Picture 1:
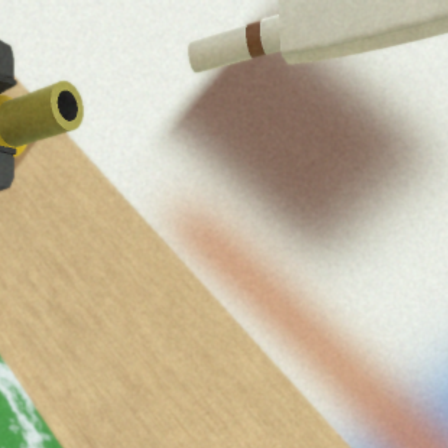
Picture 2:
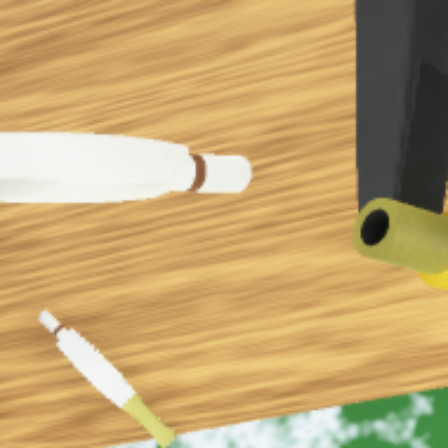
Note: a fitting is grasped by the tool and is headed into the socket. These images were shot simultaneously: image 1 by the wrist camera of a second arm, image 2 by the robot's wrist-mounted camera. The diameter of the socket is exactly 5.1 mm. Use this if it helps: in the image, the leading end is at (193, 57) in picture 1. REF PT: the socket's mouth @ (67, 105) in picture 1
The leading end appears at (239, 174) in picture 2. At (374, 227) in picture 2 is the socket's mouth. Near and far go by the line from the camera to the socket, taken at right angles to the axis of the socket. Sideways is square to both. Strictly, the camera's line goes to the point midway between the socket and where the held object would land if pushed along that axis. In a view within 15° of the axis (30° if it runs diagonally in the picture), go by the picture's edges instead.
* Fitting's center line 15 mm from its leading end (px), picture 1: (305, 25)
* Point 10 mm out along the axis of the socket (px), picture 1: (114, 89)
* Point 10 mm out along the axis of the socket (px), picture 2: (323, 212)
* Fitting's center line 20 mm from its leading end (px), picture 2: (121, 170)
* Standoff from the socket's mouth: 25.4 mm
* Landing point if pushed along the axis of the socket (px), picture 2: (375, 215)
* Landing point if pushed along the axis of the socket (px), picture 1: (60, 102)
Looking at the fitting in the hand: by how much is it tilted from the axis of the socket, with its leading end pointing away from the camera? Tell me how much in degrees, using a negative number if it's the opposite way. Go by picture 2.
+8
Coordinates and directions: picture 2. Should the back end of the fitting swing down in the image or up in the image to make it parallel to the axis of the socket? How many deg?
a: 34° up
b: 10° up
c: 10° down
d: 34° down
b
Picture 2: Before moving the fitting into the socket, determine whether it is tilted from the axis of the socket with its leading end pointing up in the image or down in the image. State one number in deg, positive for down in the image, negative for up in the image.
-10
